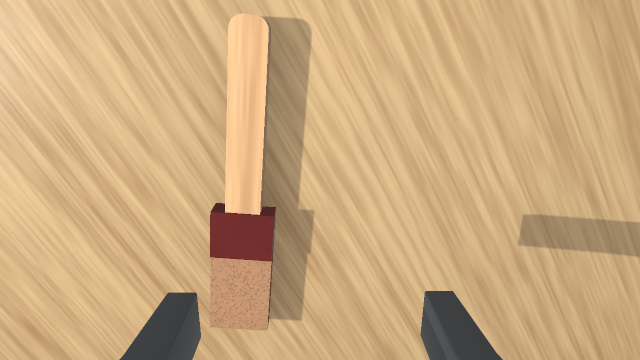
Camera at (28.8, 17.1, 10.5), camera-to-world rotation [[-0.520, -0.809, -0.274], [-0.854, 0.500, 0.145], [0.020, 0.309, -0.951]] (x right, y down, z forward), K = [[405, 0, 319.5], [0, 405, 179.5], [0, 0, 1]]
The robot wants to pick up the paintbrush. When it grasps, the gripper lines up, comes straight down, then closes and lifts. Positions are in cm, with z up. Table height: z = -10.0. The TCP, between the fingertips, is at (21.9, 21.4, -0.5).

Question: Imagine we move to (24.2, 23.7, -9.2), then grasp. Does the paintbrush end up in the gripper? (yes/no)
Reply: yes

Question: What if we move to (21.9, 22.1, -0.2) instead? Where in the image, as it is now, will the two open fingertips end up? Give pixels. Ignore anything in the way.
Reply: (179, 332) and (406, 330)
